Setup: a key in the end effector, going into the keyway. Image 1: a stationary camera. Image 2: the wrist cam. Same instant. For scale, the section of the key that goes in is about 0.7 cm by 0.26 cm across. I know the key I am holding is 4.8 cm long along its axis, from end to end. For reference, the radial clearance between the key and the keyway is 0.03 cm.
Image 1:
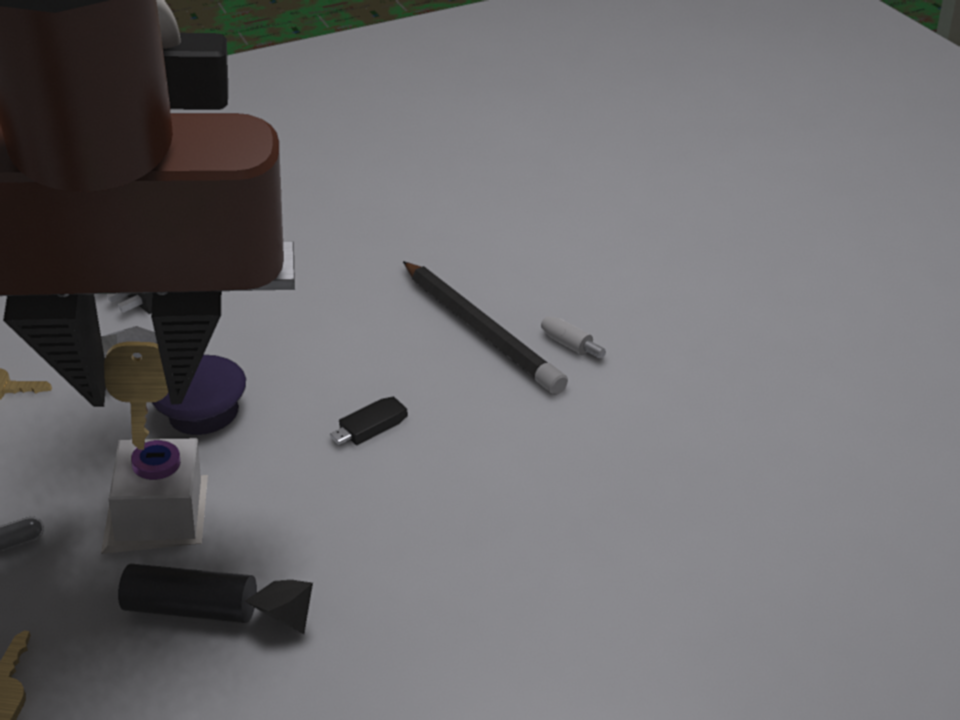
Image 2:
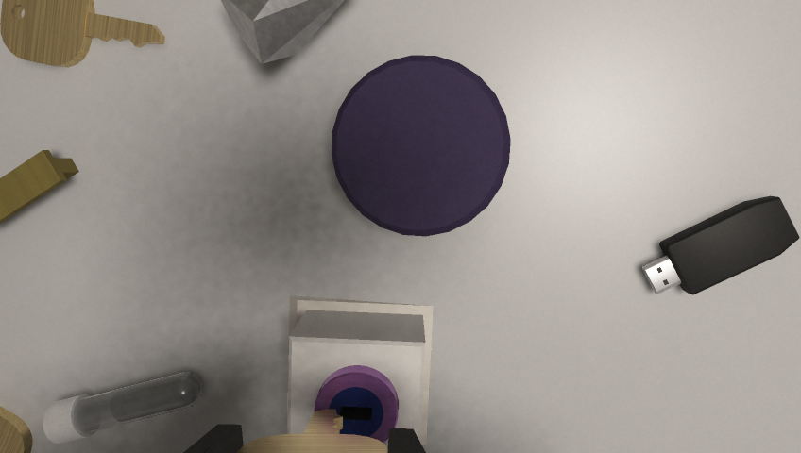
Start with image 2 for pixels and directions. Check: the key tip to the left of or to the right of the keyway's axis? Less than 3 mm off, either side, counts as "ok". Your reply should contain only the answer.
left
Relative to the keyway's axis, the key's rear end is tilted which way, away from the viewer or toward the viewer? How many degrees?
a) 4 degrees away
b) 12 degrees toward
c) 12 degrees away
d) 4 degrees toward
b
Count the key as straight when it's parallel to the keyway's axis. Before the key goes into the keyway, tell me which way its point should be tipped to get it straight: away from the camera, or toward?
Toward
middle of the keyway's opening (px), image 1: (155, 455)
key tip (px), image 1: (141, 447)
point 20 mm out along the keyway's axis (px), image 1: (151, 418)
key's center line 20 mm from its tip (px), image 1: (139, 405)
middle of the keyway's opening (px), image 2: (355, 413)
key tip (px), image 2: (331, 414)
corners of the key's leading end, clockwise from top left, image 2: (326, 408), (335, 409), (335, 420), (326, 420)
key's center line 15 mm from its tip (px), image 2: (324, 433)
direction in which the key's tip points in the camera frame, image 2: [-0.03, 0.08, 1.00]
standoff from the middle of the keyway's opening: 3 mm
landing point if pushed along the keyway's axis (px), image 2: (332, 408)
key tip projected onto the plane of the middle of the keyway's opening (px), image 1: (142, 453)
